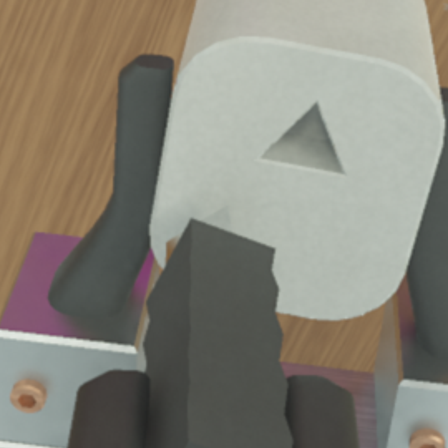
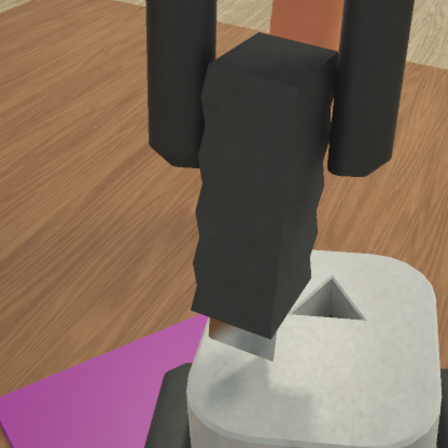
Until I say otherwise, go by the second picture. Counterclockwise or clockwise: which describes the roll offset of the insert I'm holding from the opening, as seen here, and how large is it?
Clockwise, 15°.

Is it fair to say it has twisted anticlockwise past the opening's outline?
No

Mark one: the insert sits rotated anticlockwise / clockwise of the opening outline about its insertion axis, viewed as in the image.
clockwise

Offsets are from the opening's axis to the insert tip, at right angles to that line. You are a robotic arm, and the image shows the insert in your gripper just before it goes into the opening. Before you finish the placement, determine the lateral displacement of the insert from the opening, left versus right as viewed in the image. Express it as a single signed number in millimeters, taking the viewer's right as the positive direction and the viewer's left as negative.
-9.2 mm

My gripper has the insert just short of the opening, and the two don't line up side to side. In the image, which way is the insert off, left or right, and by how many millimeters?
Left, 9.2 mm

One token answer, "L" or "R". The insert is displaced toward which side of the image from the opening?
L

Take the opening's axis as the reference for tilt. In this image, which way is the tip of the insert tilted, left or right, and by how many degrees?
Left, 6 degrees

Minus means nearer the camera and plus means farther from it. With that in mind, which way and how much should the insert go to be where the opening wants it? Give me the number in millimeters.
+9.7 mm

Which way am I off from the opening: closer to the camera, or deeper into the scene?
Closer to the camera.
